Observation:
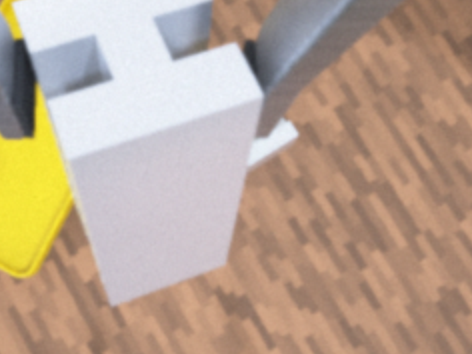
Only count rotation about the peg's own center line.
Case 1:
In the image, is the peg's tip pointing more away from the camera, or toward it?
away

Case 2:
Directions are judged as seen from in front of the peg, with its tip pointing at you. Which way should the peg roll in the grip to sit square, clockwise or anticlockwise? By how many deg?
19 degrees anticlockwise
